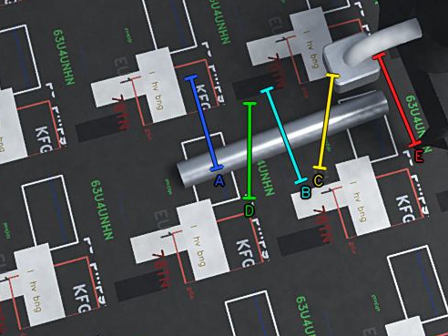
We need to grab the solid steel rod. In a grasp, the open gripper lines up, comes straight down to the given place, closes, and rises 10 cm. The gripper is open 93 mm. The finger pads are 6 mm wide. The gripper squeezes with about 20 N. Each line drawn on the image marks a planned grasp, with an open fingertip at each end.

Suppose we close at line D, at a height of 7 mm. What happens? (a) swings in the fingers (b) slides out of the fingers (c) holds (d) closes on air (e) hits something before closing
a
